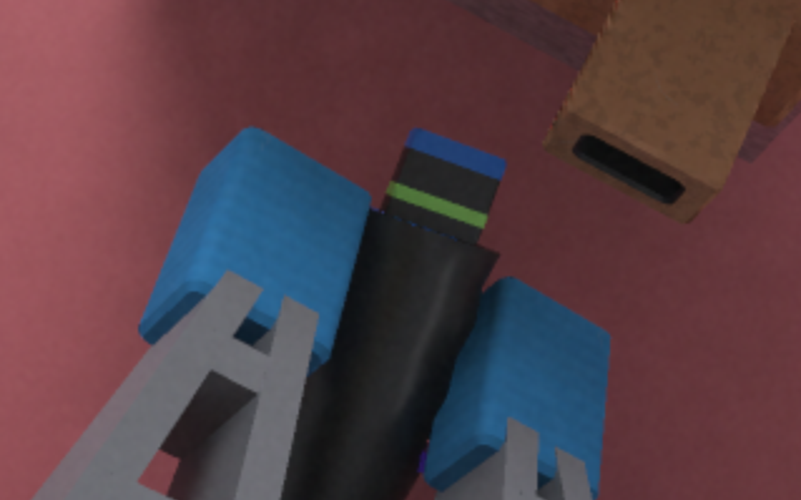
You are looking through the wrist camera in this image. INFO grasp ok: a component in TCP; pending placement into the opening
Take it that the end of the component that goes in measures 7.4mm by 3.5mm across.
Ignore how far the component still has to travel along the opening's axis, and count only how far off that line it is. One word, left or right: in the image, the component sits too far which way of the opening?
left
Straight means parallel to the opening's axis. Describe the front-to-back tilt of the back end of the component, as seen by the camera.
Leaning away from the camera
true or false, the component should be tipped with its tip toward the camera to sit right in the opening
false
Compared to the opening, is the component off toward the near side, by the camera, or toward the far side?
Toward the far side, 4.6 mm.
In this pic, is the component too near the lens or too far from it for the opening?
Too far
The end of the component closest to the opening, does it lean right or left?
It leans left.
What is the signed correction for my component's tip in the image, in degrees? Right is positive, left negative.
7°
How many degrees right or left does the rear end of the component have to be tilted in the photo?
7° left.
